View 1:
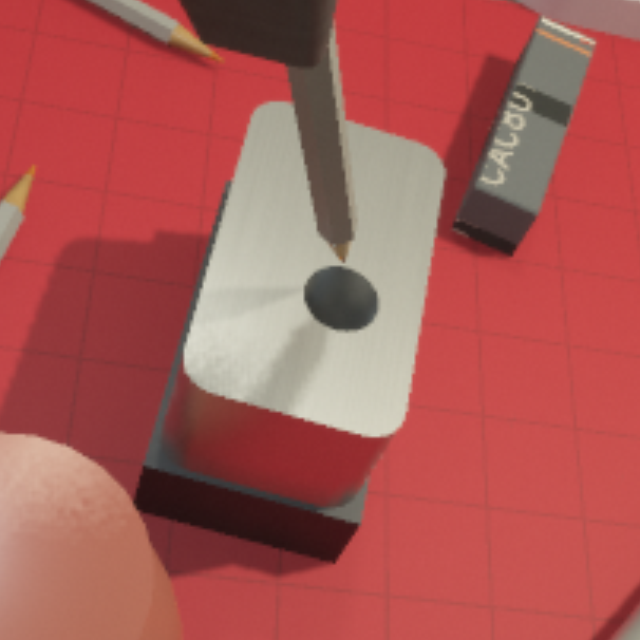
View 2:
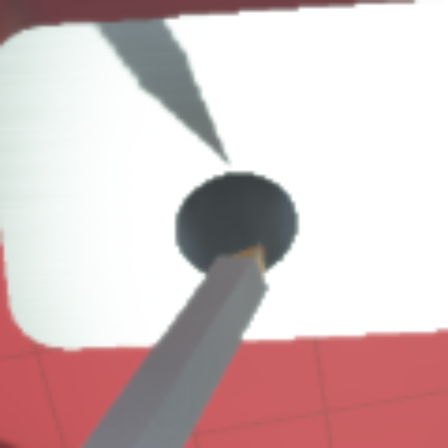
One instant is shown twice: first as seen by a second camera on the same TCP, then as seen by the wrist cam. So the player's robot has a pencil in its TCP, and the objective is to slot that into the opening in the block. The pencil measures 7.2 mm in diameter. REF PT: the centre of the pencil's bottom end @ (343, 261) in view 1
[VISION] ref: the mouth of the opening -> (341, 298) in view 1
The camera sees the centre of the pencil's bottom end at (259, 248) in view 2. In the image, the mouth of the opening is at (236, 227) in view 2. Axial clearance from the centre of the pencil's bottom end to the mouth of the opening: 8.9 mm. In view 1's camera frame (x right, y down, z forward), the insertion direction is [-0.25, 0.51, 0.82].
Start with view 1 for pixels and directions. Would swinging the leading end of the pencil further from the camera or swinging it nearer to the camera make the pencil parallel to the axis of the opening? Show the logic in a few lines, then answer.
Leading end at (343, 261)
50 mm back along its center line: (322, 128)
If it were straight, that would be at (425, 76)
The difference has a component of 73.6 px nearer to the camera
At about 4.85 px/mm, that's 73.6 / 4.85 = 15.2 mm
Its tail end leans asin(15.2 / 50) = 18° that way, so its leading end points further from the camera
Answer: nearer

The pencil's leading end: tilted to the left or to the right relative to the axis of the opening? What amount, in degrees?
12 degrees right

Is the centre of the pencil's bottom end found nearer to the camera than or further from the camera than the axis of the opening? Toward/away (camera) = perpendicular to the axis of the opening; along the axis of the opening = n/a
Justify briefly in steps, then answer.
View 1: leading end at (343, 261), opening at (341, 298)
View 2: leading end at (259, 248), opening at (236, 227)
Let g be the gap along the axis, d the offset away from view 1's camera, and s the offset to the right in view 1
s ≈ -2.6 mm
In view 1 it looks 6.3 mm out along the axis: 0.59 g + 0.81 d + 0.01 s = 6.3
In view 2 it looks 2.1 mm across the axis (right is positive): 0.95 d - 0.32 s = 2.1
Solving: g = 8.9 mm, d = 1.3 mm
Answer: further
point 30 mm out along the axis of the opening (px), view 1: (385, 203)
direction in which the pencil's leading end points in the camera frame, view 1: [0.06, 0.33, 0.94]
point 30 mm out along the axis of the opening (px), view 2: (262, 377)
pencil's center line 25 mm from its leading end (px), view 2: (215, 318)
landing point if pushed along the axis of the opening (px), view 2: (251, 209)
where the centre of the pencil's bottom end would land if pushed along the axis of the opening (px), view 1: (331, 287)

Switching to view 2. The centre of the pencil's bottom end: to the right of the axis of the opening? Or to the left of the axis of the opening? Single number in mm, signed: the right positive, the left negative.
2.2

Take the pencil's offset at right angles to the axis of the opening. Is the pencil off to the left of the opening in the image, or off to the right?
It's off to the right.
